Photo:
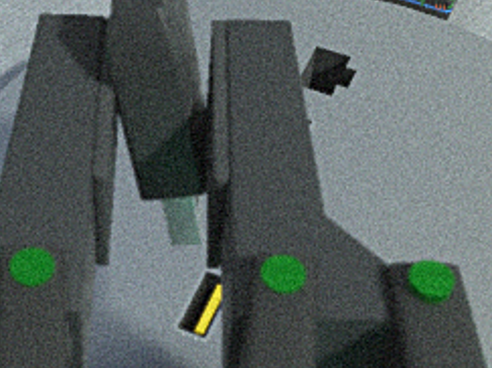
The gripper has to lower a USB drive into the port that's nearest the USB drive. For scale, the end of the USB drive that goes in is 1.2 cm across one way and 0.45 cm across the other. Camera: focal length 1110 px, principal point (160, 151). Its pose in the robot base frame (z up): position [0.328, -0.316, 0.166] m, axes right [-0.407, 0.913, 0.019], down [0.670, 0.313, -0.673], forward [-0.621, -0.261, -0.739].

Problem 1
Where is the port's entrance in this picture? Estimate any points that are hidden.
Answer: (205, 303)
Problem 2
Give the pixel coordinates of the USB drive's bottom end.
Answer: (187, 215)
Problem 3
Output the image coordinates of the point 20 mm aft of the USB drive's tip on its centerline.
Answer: (166, 113)
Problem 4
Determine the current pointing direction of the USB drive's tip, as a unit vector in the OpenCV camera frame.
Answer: [0.16, 0.72, 0.68]
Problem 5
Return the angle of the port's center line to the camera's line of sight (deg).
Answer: 35
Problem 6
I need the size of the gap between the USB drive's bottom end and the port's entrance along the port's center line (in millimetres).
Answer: 22
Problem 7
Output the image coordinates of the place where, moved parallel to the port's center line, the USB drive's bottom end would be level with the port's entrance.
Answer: (182, 302)
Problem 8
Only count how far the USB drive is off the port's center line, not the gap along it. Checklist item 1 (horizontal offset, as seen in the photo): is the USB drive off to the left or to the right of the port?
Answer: Left
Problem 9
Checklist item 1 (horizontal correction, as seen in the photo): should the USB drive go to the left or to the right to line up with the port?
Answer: Right
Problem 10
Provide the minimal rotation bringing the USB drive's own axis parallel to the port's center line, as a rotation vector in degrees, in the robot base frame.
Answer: [-11, 0, 0]
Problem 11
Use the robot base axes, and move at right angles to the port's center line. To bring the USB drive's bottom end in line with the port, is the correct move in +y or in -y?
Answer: +y
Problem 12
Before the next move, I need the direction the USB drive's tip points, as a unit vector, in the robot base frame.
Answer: [-0.01, 0.19, -0.98]
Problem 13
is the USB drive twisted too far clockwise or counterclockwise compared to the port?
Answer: counterclockwise
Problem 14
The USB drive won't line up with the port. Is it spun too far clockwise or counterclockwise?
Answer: It's spun 23° too far counterclockwise.
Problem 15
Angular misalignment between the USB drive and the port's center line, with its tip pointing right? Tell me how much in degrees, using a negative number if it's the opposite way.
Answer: 11
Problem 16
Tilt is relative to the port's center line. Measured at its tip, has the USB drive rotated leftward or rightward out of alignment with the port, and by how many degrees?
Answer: Rightward, 11°
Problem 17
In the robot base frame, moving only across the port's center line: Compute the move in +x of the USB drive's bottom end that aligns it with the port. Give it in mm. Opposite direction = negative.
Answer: -1
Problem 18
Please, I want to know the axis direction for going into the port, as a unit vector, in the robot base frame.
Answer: [0.00, 0.00, -1.00]
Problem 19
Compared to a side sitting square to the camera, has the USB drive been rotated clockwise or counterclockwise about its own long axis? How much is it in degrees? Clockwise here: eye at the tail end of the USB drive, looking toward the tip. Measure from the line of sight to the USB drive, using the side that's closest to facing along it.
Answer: 9 deg clockwise
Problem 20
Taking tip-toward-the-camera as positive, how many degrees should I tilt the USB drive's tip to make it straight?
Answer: -3 degrees
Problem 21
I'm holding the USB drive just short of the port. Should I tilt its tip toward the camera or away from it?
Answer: Away from the camera.
